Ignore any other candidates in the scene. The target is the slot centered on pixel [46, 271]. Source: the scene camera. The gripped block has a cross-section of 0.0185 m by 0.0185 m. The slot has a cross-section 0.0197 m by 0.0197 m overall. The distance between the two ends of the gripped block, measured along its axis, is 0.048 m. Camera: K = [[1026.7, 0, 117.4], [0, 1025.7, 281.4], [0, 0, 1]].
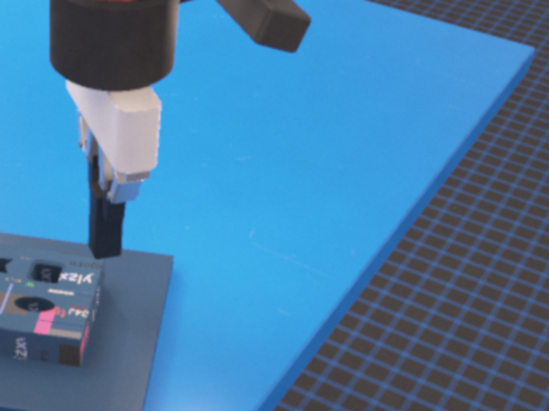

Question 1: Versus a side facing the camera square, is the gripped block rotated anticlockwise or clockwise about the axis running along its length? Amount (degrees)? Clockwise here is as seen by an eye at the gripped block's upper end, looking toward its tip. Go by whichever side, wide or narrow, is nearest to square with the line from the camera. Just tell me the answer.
Anticlockwise, 19°
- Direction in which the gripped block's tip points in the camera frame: [-0.04, 0.78, 0.63]
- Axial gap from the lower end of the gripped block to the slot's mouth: 26.5 mm
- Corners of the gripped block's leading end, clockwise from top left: (87, 243), (113, 239), (122, 255), (95, 260)
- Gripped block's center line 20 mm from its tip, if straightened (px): (105, 224)
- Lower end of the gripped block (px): (104, 249)
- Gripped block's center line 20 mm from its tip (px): (105, 224)
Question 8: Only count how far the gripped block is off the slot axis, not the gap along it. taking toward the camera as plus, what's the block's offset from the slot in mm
+9.3 mm
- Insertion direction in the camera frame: [-0.04, 0.78, 0.63]
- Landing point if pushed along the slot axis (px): (103, 281)
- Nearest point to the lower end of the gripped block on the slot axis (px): (46, 239)
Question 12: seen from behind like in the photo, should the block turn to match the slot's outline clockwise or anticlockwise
clockwise
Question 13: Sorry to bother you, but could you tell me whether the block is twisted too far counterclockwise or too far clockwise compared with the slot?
Counterclockwise
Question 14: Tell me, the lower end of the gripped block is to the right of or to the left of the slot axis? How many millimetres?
Right, 38.5 mm
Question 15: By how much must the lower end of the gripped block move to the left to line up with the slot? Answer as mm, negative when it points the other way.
38.5
